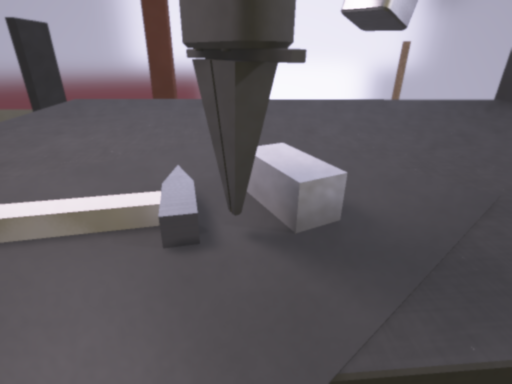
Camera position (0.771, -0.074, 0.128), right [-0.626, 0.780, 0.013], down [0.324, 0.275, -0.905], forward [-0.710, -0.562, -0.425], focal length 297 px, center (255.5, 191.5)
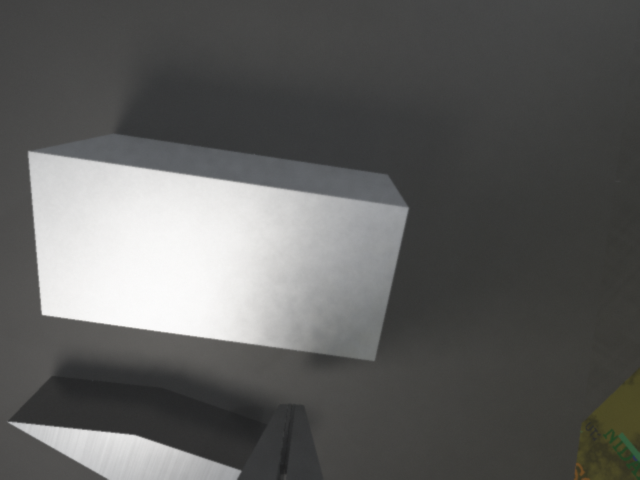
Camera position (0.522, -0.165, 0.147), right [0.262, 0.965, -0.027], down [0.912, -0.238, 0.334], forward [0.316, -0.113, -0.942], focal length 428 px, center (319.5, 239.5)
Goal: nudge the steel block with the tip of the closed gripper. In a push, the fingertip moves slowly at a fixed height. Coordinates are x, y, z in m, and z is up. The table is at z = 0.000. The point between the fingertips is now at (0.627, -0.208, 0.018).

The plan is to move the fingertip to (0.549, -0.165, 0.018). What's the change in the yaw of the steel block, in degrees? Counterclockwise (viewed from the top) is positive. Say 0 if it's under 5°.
47
